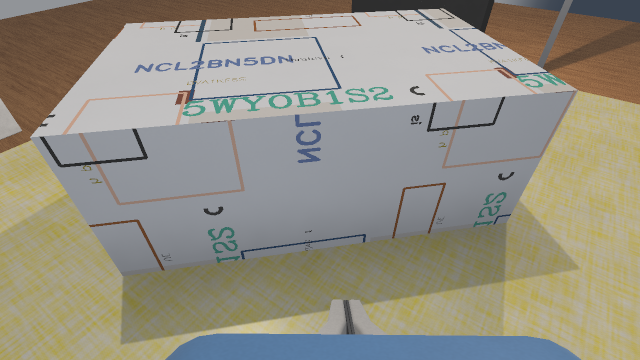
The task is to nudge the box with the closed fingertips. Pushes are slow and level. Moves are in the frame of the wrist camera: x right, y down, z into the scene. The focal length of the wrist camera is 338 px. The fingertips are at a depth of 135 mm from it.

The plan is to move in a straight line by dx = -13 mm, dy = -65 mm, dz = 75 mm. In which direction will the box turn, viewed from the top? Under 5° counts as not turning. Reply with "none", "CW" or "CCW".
none
